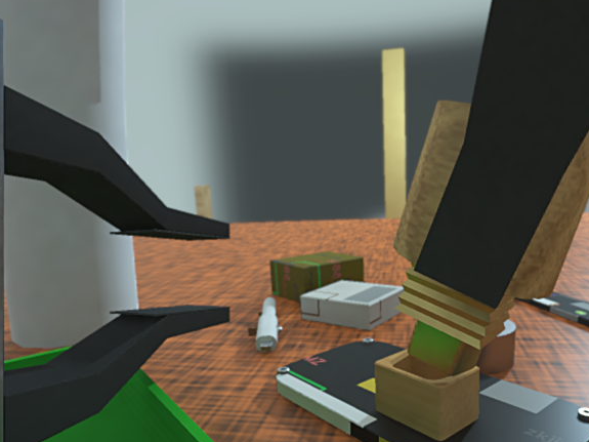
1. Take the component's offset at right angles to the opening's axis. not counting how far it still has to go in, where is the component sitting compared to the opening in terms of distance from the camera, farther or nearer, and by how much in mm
nearer, 8 mm
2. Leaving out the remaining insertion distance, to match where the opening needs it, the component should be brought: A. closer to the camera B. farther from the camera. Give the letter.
B
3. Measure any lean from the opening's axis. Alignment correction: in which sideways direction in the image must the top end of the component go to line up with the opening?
Left
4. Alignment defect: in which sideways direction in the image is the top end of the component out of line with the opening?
Right
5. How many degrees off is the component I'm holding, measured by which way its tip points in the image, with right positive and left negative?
-17°
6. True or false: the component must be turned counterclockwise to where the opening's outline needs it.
False
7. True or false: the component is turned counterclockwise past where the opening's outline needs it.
True
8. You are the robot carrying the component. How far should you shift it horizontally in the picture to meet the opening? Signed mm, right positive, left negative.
-3 mm
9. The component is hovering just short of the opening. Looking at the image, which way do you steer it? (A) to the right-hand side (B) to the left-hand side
B
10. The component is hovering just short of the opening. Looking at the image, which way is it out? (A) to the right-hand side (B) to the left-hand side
A
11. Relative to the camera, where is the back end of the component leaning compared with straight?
Toward the camera
